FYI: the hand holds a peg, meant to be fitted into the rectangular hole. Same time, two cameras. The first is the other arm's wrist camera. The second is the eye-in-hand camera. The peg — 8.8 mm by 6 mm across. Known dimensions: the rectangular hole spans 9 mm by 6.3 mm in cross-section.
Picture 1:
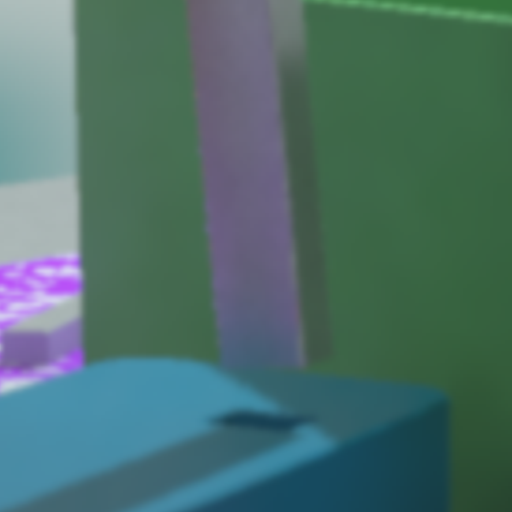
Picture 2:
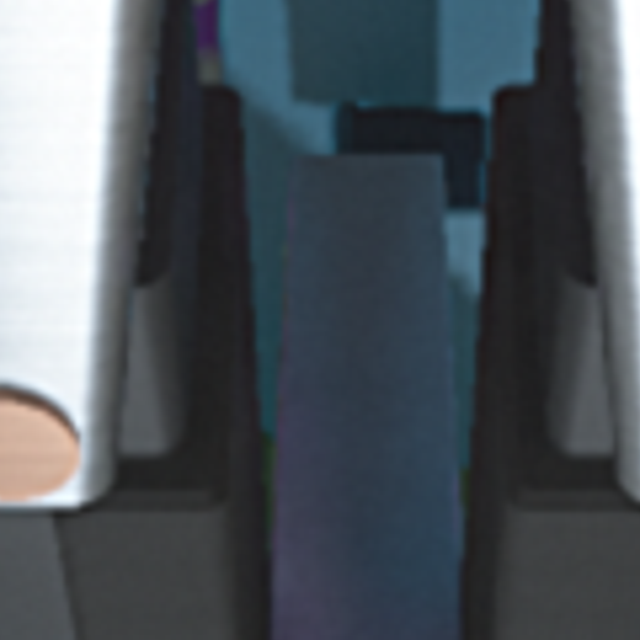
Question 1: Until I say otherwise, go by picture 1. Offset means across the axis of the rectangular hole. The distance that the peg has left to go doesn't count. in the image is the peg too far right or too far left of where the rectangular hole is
too far right
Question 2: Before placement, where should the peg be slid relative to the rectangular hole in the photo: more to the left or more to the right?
It should be slid more to the left.
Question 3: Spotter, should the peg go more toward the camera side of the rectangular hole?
No
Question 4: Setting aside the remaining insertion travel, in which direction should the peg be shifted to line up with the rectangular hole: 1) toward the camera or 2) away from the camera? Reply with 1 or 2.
2
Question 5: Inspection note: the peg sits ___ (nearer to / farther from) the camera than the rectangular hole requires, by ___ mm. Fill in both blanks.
Nearer to, 1.0 mm
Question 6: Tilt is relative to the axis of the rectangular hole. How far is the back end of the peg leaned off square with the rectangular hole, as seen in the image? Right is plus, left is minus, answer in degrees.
-5°
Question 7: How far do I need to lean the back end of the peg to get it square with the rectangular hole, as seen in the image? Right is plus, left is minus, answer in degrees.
5°
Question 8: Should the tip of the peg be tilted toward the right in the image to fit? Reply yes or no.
no
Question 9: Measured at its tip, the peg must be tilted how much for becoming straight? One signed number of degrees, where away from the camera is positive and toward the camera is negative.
+2°
